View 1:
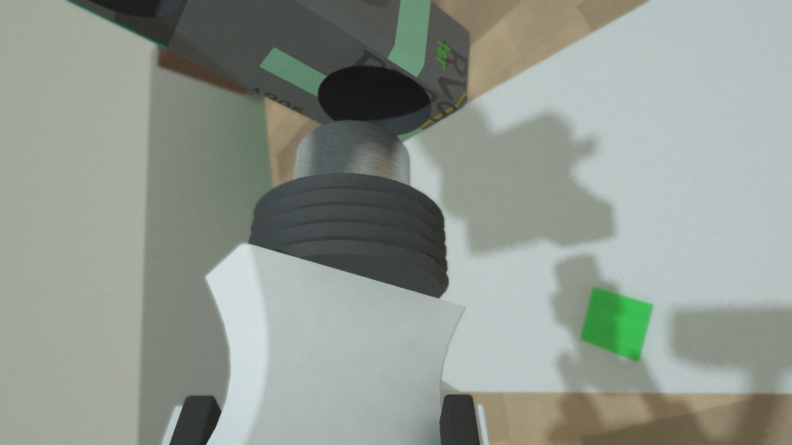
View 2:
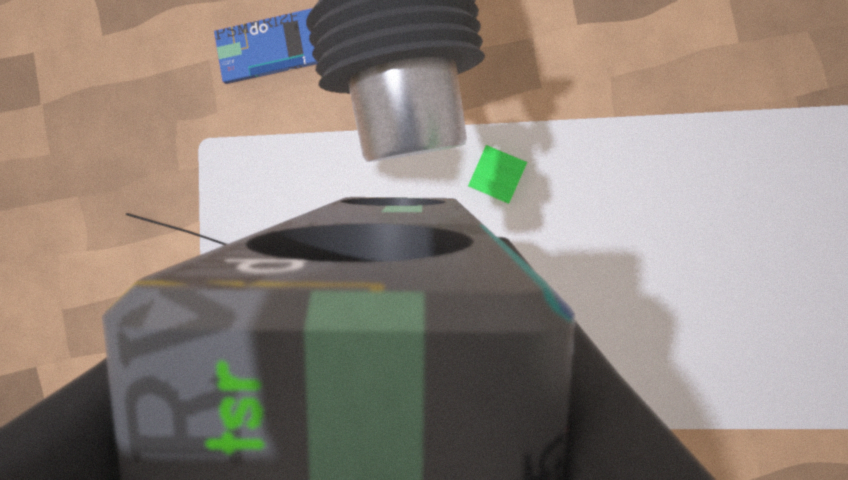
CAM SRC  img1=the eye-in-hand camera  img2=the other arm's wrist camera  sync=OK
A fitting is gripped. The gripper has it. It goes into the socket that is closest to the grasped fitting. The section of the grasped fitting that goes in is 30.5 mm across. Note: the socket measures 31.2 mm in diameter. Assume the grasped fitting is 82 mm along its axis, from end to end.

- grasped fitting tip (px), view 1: (354, 157)
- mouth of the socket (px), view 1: (374, 105)
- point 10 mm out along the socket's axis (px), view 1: (370, 136)
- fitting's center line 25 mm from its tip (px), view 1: (350, 238)
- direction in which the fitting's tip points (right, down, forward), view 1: [-0.01, -0.87, 0.50]
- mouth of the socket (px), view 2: (393, 201)
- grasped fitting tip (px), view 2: (415, 153)
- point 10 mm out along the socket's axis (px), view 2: (393, 166)
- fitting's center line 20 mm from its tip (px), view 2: (403, 81)
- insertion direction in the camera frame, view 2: [-0.01, 0.99, 0.17]
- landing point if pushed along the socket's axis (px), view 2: (415, 201)
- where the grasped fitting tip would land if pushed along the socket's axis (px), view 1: (360, 114)
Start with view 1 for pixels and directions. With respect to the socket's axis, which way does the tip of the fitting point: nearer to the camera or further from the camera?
further
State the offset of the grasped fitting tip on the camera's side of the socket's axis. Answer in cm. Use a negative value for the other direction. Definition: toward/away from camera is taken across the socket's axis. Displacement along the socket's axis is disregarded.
-0.5
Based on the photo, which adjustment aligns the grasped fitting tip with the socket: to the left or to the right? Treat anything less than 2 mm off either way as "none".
right
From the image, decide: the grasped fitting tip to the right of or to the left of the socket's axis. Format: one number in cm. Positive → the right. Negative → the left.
-0.3
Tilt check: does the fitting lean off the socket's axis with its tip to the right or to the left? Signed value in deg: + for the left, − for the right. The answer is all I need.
+5
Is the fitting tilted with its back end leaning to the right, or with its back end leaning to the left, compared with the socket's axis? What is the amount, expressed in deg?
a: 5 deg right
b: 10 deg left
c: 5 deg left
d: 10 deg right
a
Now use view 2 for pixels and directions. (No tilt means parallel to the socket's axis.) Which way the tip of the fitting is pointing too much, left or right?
It points too much to the right.
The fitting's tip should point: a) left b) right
a
